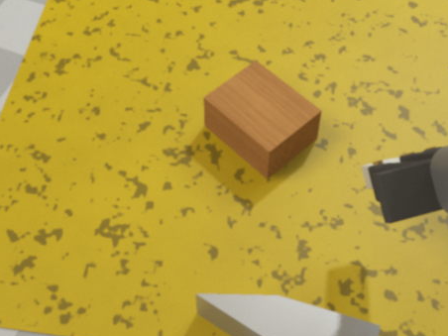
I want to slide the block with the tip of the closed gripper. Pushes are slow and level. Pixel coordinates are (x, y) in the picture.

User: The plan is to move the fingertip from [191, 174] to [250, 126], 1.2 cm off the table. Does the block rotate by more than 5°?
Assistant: No.
